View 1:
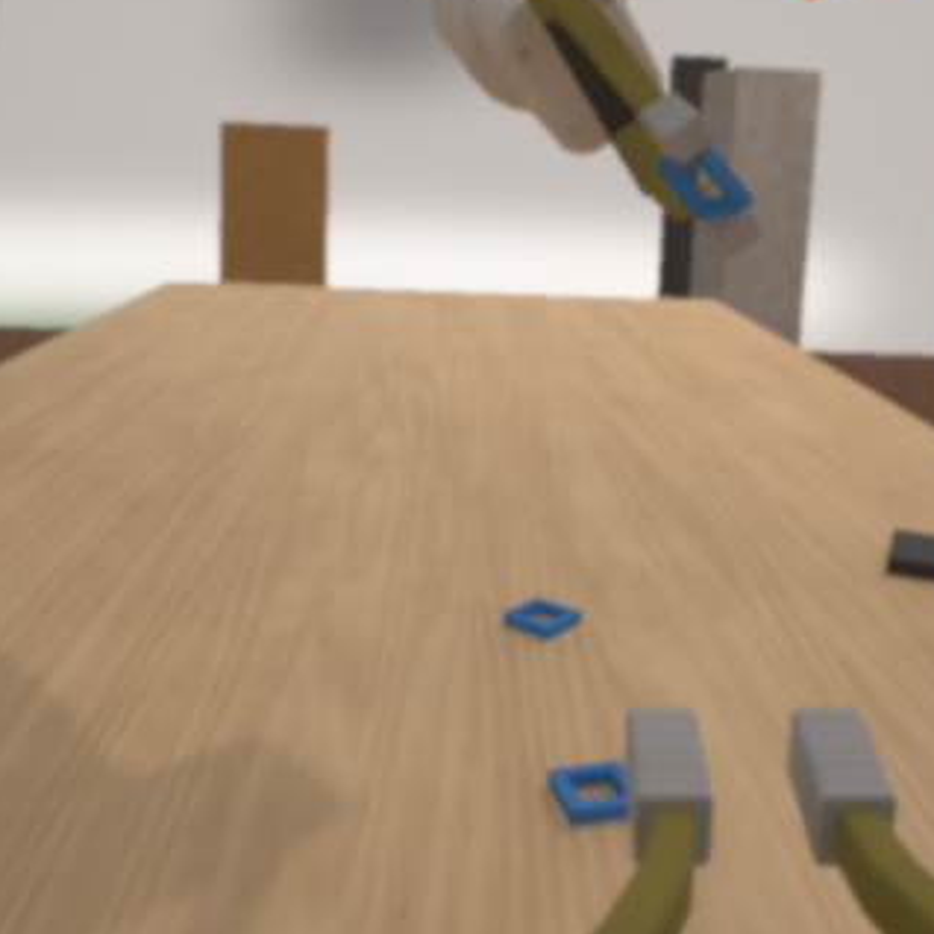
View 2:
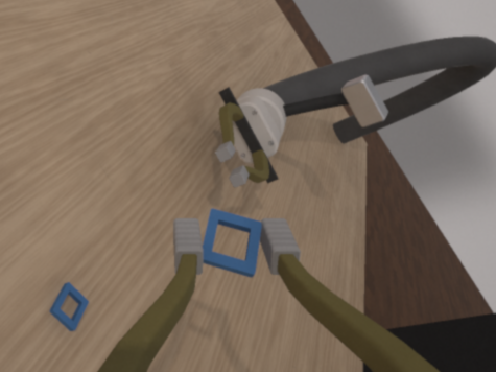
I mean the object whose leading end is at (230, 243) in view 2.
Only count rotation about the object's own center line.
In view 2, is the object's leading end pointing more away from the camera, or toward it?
Away

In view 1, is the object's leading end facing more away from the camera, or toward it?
Toward

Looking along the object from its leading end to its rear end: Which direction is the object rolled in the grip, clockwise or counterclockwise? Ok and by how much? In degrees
Counterclockwise, 16.4°
